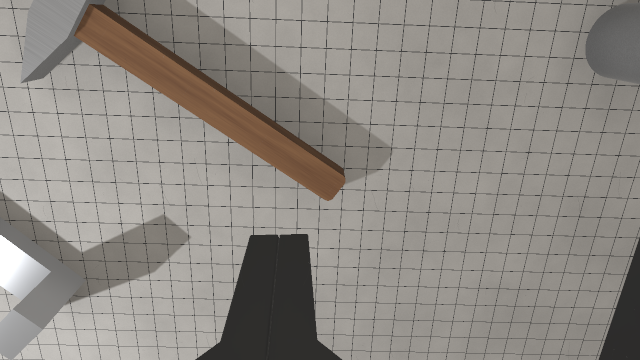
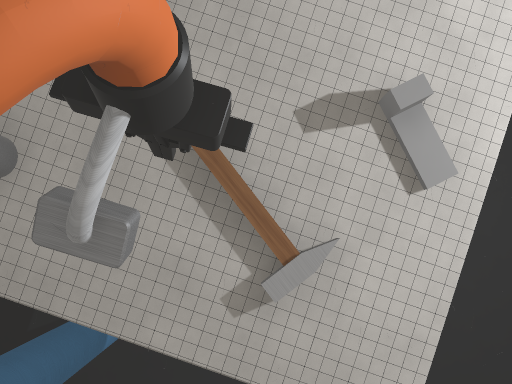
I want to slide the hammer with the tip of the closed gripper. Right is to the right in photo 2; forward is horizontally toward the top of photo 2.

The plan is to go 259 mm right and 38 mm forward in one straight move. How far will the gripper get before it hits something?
All the way
